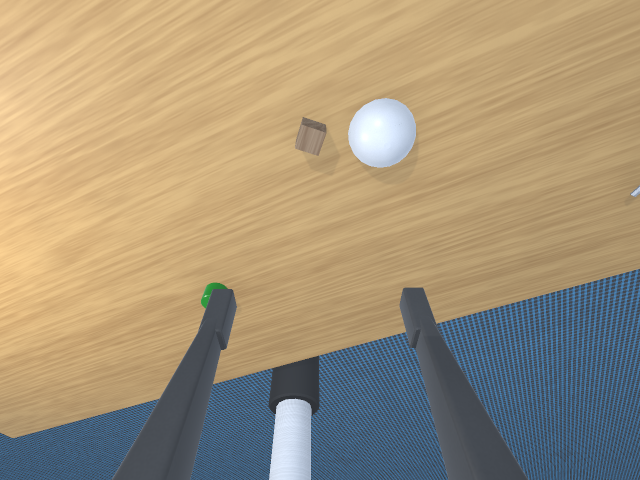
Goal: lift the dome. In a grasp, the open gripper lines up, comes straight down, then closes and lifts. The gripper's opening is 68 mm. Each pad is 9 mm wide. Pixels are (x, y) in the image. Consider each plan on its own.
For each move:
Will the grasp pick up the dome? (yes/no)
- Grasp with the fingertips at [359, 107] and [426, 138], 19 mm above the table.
no
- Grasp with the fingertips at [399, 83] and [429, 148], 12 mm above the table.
no
